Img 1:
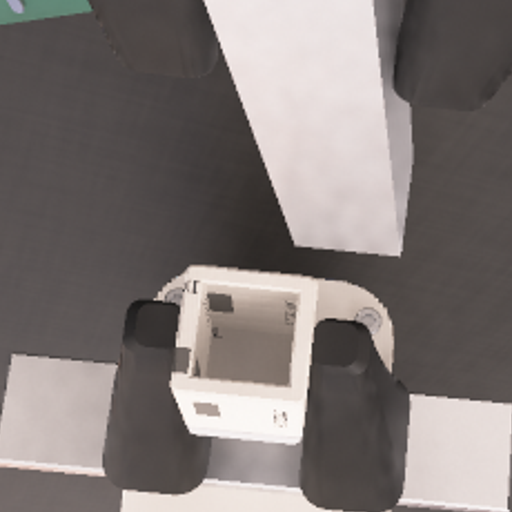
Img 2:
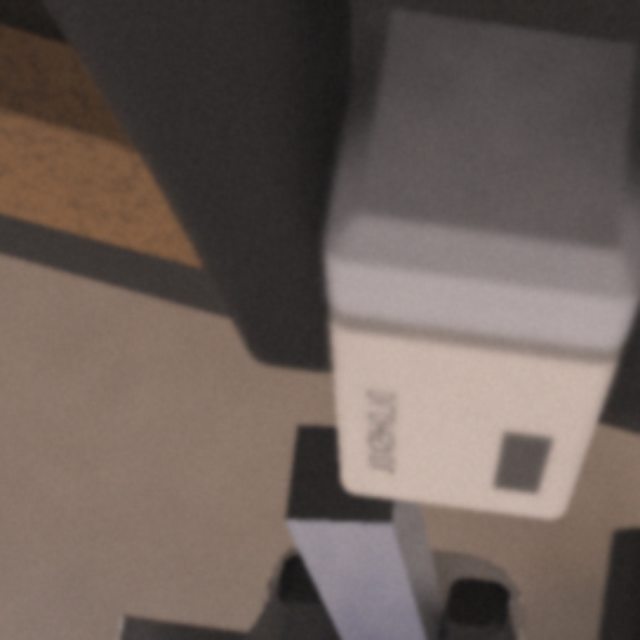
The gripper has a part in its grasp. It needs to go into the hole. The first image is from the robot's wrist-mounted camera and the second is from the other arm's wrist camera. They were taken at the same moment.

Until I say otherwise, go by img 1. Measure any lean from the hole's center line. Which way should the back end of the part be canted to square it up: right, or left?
It should be canted right.
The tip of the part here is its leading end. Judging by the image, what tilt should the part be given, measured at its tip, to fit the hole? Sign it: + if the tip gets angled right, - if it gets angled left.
-7.7°
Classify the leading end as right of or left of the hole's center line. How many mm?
Right, 10 mm
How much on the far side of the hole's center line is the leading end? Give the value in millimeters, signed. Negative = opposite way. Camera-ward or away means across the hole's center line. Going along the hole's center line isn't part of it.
+6
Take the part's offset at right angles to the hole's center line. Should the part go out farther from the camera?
No
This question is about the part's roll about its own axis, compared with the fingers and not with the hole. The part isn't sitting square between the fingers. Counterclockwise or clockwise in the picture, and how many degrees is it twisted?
Clockwise, 2.5°
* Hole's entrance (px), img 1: (245, 333)
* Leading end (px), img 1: (354, 201)
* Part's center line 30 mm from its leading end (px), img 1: (322, 41)
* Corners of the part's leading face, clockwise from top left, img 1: (310, 148), (413, 157), (400, 256), (295, 245)
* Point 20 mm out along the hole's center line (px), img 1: (239, 279)
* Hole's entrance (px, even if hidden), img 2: (464, 408)
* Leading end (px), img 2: (343, 473)
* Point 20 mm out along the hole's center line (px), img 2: (449, 523)
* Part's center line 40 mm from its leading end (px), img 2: (396, 625)
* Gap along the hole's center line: 27 mm
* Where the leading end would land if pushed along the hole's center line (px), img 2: (332, 307)
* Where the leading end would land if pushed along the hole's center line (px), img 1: (339, 287)
